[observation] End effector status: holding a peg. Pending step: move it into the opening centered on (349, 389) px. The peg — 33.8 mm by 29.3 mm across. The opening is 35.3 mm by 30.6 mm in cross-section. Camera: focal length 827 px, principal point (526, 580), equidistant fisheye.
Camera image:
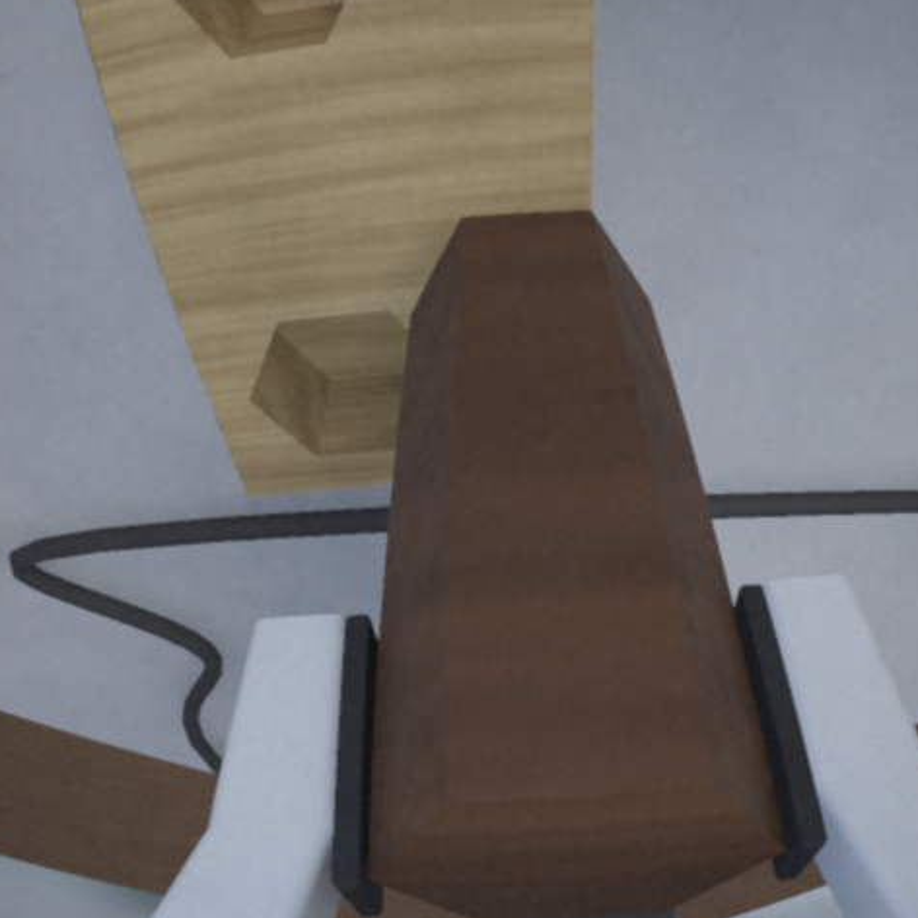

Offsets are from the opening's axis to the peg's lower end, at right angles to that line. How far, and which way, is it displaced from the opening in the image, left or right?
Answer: 27 mm right

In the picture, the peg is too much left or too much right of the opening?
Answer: Too much right

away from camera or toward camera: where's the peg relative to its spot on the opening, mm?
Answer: toward camera, 24 mm

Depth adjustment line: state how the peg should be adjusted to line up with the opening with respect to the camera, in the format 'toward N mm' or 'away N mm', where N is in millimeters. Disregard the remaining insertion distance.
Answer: away 24 mm

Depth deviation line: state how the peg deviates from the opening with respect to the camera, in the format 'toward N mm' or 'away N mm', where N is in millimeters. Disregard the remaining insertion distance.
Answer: toward 24 mm

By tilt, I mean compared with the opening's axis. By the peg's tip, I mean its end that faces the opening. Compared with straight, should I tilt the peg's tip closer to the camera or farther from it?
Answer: Closer to the camera.

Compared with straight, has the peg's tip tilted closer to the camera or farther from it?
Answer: Farther from the camera.
